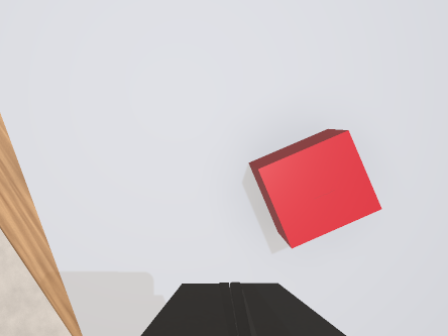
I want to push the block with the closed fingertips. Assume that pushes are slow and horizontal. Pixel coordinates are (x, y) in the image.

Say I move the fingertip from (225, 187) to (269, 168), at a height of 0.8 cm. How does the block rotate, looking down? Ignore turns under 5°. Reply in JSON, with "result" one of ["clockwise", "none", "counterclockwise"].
{"result": "clockwise"}
